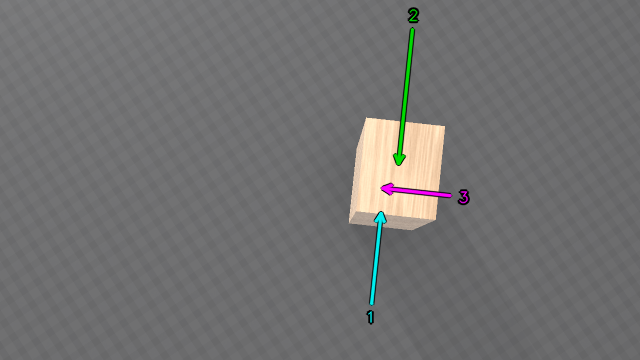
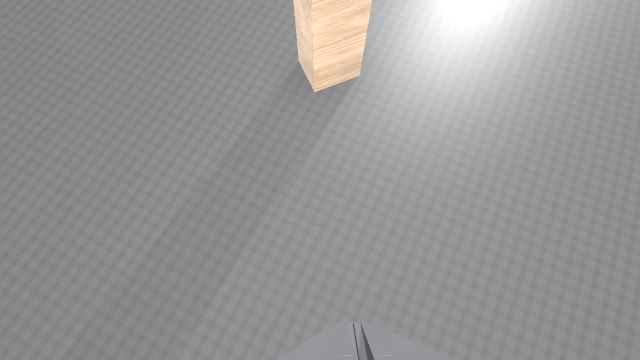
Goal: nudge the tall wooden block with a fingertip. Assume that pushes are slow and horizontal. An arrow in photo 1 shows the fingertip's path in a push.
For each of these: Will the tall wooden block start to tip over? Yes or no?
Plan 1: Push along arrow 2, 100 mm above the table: Yes
